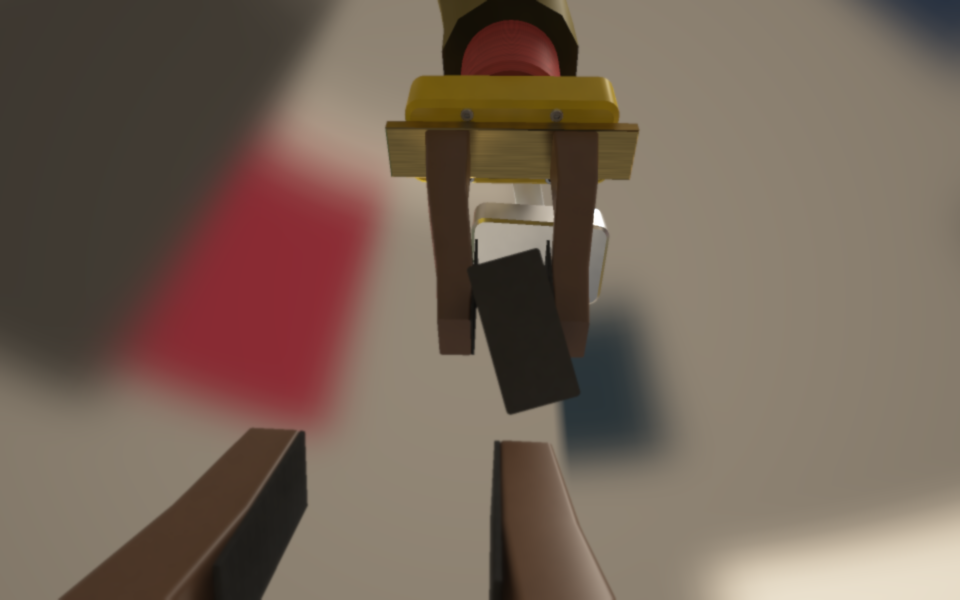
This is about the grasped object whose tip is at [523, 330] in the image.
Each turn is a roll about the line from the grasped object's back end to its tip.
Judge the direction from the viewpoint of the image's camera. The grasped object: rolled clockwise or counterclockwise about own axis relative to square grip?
counterclockwise

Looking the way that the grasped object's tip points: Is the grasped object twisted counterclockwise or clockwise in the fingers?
clockwise

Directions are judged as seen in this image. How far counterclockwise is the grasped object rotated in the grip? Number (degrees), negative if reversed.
+17

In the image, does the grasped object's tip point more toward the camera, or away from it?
toward
